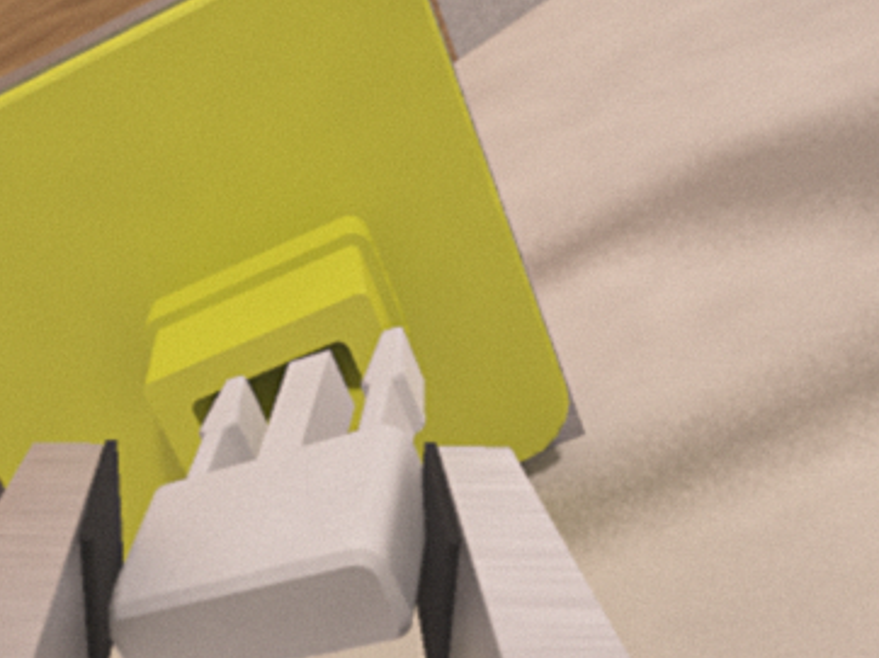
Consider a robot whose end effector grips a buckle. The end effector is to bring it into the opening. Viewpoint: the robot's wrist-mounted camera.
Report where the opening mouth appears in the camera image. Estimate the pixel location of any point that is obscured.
[277, 396]
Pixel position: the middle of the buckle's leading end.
[323, 382]
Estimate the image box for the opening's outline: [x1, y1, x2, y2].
[188, 337, 367, 452]
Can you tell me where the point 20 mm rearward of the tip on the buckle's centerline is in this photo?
[293, 480]
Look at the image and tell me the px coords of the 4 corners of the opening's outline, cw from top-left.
[188, 403], [344, 337], [367, 389], [213, 452]
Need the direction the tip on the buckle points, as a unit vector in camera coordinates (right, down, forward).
[0.21, -0.61, 0.76]
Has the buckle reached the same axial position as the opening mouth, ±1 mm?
No
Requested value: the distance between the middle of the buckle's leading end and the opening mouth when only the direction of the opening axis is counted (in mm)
43.4
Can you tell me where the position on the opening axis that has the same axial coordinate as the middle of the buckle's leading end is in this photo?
[277, 537]
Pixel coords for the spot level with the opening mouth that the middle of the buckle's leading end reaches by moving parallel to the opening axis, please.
[313, 264]
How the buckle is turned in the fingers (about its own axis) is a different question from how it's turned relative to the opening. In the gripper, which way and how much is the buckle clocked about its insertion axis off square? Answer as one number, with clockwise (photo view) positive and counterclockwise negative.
-25°
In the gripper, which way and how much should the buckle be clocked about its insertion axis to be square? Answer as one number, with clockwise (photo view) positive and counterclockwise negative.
25°
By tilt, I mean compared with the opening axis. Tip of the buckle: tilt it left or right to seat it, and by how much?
Left by 10°
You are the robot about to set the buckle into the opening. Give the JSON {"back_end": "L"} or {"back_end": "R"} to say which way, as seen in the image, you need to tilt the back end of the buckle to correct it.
{"back_end": "R"}
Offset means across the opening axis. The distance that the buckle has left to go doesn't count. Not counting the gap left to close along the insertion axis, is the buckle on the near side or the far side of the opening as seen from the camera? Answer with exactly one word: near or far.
near
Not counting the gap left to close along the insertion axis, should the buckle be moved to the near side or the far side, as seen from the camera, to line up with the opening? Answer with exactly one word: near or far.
far
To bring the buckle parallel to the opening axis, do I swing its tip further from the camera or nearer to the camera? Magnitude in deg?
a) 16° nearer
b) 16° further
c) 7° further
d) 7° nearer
c
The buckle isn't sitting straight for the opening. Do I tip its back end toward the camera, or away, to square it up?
Toward
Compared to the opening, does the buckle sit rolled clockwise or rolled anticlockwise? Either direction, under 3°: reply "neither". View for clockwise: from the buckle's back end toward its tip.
neither
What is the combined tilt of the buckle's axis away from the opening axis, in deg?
13
